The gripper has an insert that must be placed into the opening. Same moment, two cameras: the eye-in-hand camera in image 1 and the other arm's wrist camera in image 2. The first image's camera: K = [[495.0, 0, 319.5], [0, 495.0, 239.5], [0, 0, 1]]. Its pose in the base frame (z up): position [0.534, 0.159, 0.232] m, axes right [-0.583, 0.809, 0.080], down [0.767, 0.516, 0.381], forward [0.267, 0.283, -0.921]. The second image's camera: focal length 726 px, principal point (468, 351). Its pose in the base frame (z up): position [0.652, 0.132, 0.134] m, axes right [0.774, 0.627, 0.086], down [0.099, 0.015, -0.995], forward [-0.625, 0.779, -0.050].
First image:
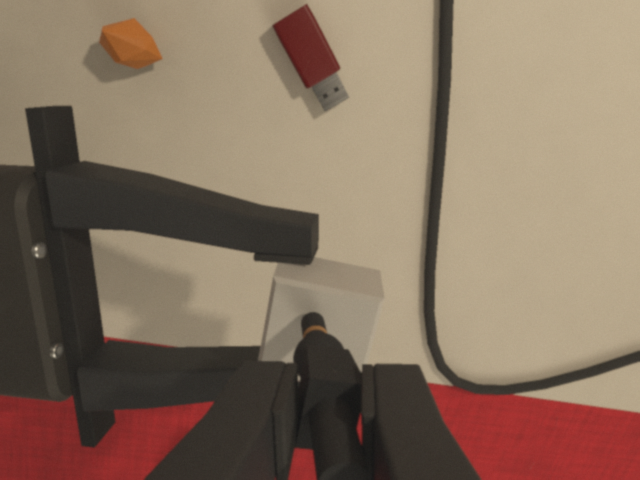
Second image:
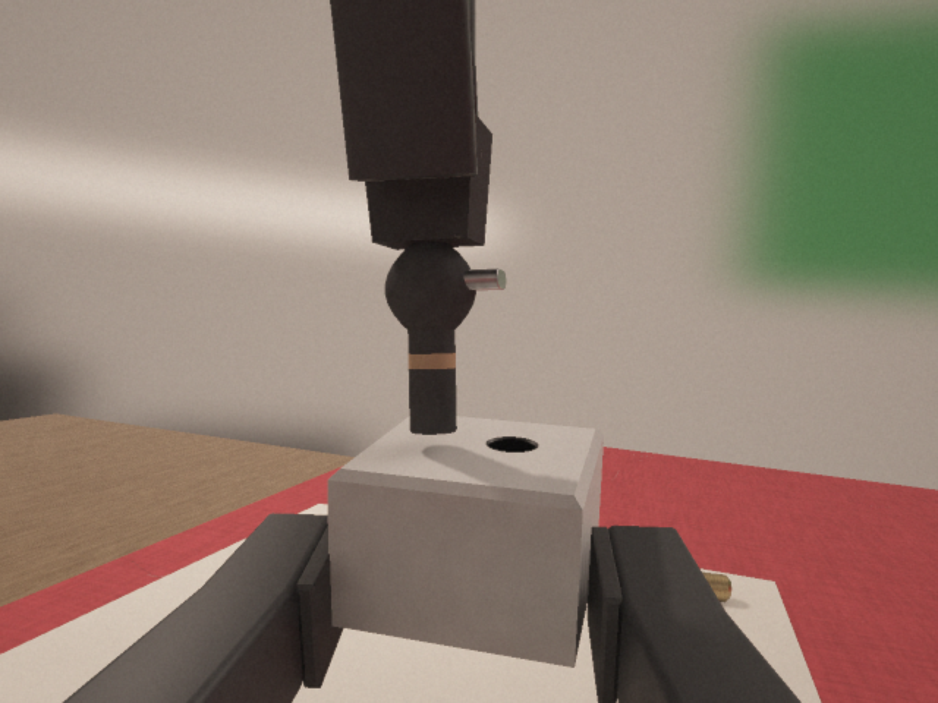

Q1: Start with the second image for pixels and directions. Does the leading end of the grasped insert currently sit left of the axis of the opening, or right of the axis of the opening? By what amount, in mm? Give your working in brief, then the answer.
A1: Tip at (433, 431), opening at (512, 444)
Gap along the axis ≈ 2.2 mm
Pushed straight in, it lands at (433, 447)
Its miss has a component of 78.7 px left
Scale that way ≈ 7.28 px/mm
Offset = 78.7 / 7.28 = 10.8 mm
Answer: 10.8 mm left
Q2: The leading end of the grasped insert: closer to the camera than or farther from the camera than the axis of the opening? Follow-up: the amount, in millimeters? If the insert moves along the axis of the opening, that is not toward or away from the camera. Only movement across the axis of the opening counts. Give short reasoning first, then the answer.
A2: The second image: tip at (433, 431), opening at (512, 444)
The first image: tip at (312, 322), opening at (323, 352)
Let g be the gap along the axis, d the offset away from the second image's camera, and s the offset to the right in the second image
s ≈ -10.8 mm
In the second image it looks 1.3 mm out along the axis: 0.95 g + 0.3 d + 0.02 s = 1.3
In the first image it looks -3.6 mm across the axis (right is positive): 0.99 d + 0.12 s = -3.6
Solving: g = 2.3 mm, d = -2.3 mm
Answer: 2.3 mm closer
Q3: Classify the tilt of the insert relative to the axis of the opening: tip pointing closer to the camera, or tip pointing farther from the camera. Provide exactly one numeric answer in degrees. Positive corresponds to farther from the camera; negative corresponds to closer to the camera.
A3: -9
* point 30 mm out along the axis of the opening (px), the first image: (317, 426)
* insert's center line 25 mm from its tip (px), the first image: (322, 372)
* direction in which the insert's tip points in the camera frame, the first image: [-0.10, -0.28, 0.95]
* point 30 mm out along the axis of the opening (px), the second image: (519, 225)
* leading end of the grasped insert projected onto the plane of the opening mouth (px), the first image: (313, 318)
